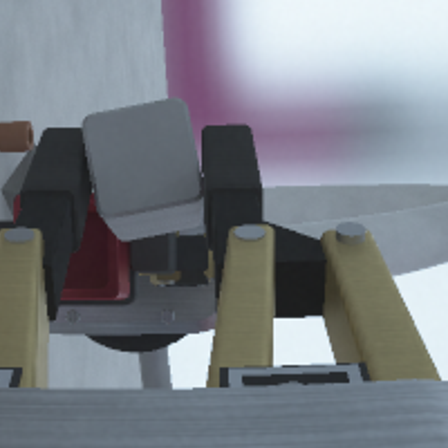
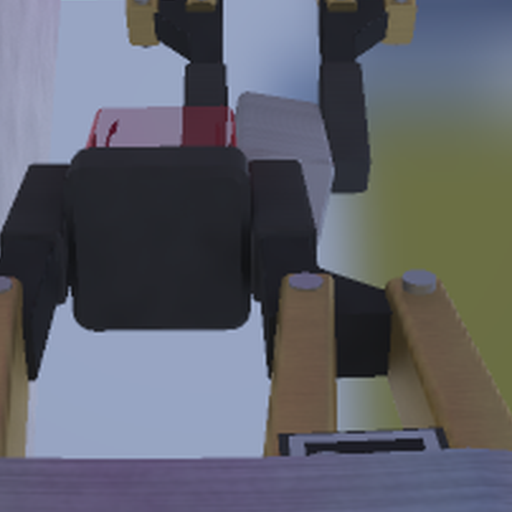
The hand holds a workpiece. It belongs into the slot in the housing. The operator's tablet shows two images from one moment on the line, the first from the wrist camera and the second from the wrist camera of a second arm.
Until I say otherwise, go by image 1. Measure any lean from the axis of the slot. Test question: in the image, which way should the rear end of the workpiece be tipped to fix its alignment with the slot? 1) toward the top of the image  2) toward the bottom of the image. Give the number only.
2
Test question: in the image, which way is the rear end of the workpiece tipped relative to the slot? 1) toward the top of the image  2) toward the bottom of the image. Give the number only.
1
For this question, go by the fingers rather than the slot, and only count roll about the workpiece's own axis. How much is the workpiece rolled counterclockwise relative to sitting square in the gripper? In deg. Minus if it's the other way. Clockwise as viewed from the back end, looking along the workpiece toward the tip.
10
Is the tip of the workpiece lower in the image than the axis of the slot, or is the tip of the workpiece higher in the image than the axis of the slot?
higher
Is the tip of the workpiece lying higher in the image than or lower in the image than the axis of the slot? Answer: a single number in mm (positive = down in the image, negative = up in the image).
-11.5
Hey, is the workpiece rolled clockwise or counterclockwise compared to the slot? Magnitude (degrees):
10 degrees counterclockwise
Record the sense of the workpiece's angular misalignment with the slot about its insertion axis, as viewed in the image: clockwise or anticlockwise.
anticlockwise
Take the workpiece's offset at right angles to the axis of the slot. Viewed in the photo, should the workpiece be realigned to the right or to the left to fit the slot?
Left
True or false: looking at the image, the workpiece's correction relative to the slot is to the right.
False
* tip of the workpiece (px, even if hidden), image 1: (152, 192)
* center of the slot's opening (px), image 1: (65, 245)
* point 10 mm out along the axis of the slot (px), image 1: (58, 243)
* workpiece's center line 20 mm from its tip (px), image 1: (148, 177)
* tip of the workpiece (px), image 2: (278, 201)
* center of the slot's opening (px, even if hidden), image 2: (166, 171)
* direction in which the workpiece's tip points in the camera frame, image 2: [-0.04, 0.29, -0.96]
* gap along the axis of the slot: 11.2 mm
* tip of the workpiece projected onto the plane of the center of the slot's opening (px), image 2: (282, 224)
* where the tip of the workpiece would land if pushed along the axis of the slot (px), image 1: (155, 197)
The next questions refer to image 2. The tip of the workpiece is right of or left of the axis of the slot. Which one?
right
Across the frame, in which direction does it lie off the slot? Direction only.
right
